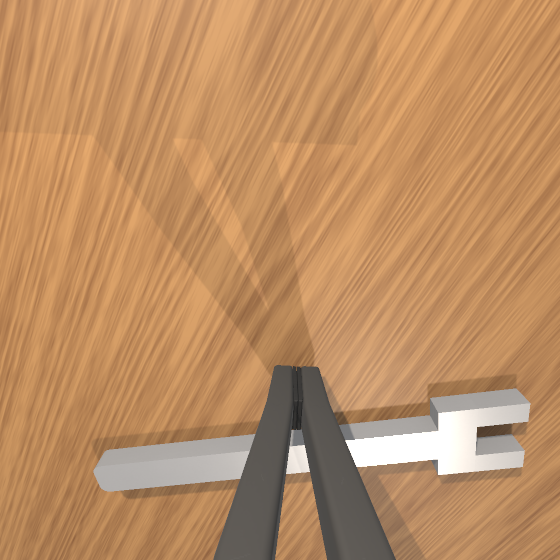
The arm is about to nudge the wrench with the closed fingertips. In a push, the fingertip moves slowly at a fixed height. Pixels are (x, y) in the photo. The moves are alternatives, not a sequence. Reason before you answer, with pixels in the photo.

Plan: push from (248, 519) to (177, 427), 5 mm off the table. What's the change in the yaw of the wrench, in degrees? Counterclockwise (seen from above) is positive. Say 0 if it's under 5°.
Center of mass: (321, 448)
Looking along the push, its line passes 52 mm left of the center of mass.
Pushing on the left turns it clockwise.
Answer: -19

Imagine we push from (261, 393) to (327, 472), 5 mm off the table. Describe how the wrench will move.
Center of mass: (321, 448)
Looking along the push, its line passes 5 mm right of the center of mass.
Pushing on the right turns it counterclockwise.
Answer: It slides, and turns counterclockwise by about 5° (seen from above).

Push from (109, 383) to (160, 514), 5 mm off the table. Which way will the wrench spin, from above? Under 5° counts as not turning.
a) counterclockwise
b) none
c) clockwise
Center of mass: (321, 448)
Looking along the push, its line passes 84 mm right of the center of mass.
Pushing on the right turns it counterclockwise.
Answer: a

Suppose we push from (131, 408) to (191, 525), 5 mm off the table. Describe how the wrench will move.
Center of mass: (321, 448)
Looking along the push, its line passes 75 mm right of the center of mass.
Pushing on the right turns it counterclockwise.
Answer: It slides, and turns counterclockwise by about 25° (seen from above).

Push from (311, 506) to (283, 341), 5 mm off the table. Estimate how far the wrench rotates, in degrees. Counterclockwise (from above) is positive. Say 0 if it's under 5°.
Center of mass: (321, 448)
Looking along the push, its line passes 9 mm left of the center of mass.
Pushing on the left turns it clockwise.
Answer: -24

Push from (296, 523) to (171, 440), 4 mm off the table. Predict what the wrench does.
Center of mass: (321, 448)
Looking along the push, its line passes 44 mm left of the center of mass.
Pushing on the left turns it clockwise.
Answer: It slides, and turns clockwise by about 15° (seen from above).
